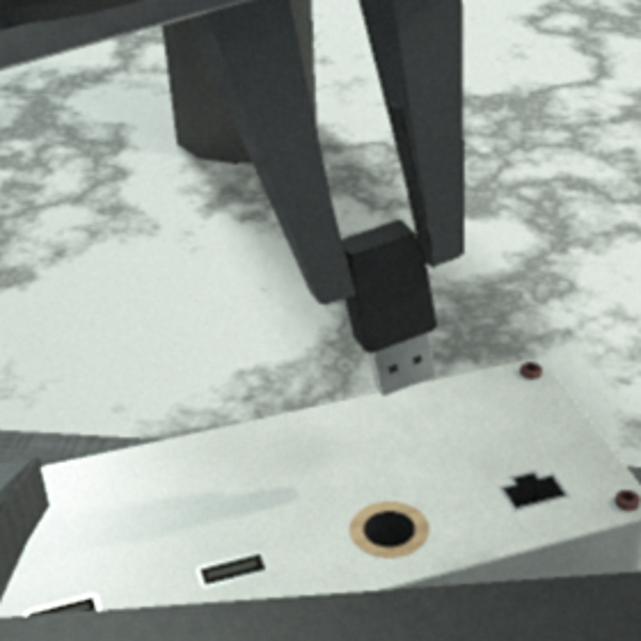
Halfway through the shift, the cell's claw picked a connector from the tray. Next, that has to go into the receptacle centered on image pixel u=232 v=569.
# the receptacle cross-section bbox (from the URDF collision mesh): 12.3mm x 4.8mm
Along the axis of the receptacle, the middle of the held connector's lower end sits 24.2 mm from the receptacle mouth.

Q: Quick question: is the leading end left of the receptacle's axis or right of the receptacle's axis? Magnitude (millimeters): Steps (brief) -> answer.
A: Leading end at (405, 382), receptacle at (232, 569)
Gap along the axis ≈ 24.2 mm
Pushed straight in, it lands at (404, 470)
Its miss has a component of 175.9 px right
Scale that way ≈ 4.88 px/mm
Offset = 175.9 / 4.88 = 36.0 mm
Answer: 36.0 mm right
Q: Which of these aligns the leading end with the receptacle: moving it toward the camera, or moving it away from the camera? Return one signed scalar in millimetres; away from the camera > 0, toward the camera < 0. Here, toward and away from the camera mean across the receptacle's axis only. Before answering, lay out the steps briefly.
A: Leading end at (405, 382), receptacle at (232, 569)
Gap along the axis ≈ 24.2 mm
Pushed straight in, it lands at (404, 470)
Its miss has a component of 88.7 px away from the camera
Scale that way ≈ 3.39 px/mm
Offset = 88.7 / 3.39 = 26.2 mm
Answer: -26.2
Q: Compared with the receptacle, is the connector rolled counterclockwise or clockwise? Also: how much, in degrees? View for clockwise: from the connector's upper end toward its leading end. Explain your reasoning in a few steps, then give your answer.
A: Across its leading end, its midline runs from (378, 392) to (432, 372)
Matched to the receptacle, that would run from (378, 391) to (432, 372)
So it's rolled about 2° counterclockwise
Answer: 2 degrees counterclockwise
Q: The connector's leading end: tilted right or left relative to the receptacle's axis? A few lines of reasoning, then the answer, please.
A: Leading end at (405, 382)
30 mm back along its center line: (379, 254)
If it were straight, that would be at (407, 256)
The difference has a component of 26.6 px left
At about 5.29 px/mm, that's 26.6 / 5.29 = 5.0 mm
Its upper end leans asin(5.0 / 30) = 10° that way, so its leading end points right
Answer: Right
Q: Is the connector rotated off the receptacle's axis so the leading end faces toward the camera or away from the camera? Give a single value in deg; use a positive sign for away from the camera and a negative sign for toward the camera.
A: -4
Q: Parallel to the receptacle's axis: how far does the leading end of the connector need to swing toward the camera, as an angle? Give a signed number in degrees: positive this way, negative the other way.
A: -4
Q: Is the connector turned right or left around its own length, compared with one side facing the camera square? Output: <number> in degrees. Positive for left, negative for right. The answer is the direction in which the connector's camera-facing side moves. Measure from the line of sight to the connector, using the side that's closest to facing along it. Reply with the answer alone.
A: -16
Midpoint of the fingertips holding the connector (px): (388, 277)
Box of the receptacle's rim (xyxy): [199, 553, 266, 586]
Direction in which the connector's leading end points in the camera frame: [0.15, 0.81, 0.57]
